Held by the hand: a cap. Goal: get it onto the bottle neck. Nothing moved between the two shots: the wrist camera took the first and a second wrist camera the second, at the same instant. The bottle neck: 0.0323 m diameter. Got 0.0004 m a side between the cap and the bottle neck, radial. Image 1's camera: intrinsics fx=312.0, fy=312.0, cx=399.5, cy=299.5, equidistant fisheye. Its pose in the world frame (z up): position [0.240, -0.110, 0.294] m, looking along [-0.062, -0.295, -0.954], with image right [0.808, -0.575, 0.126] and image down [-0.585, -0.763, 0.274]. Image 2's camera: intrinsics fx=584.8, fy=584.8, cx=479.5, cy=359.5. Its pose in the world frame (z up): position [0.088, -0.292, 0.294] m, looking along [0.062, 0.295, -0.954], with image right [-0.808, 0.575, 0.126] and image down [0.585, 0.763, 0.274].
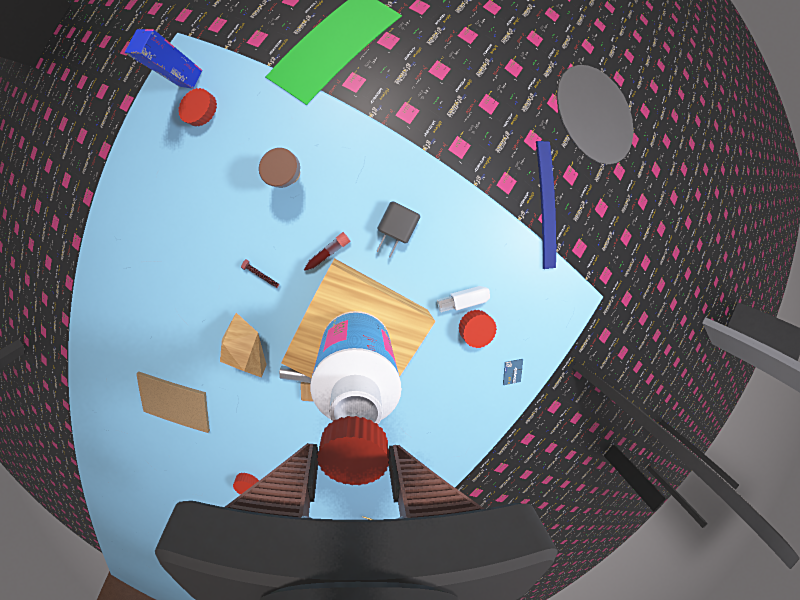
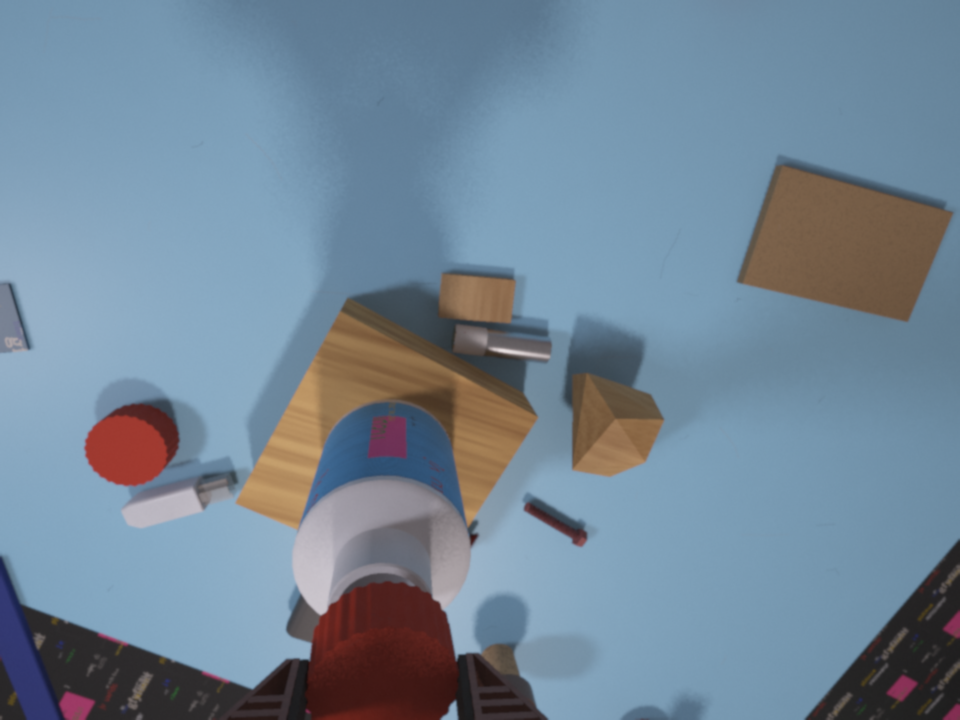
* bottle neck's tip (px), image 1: x=356, y=413
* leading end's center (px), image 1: x=354, y=441
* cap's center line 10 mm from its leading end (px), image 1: x=353, y=453
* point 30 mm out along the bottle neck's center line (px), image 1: x=356, y=447
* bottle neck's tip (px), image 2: x=380, y=610
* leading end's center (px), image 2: x=382, y=639
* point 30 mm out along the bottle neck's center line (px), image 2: x=376, y=690
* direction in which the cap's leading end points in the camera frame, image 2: [-0.18, -0.28, 0.94]
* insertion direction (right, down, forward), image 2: [-0.13, -0.27, 0.95]
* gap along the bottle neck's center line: 19.0 mm
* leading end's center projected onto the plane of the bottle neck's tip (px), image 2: x=384, y=593
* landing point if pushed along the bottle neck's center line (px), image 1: x=354, y=421

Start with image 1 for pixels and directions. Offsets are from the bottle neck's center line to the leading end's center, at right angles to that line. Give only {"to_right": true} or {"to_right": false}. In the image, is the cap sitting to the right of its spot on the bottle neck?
{"to_right": false}

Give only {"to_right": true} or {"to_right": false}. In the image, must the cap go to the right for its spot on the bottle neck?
{"to_right": true}

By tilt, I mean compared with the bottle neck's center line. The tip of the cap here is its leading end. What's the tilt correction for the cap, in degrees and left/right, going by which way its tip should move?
3° left

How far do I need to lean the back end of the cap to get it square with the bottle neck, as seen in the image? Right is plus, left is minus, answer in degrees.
3°

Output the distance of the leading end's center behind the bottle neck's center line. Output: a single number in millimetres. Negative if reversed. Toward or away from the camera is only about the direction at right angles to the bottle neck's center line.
5.8

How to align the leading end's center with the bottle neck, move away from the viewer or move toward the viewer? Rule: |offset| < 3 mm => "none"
toward
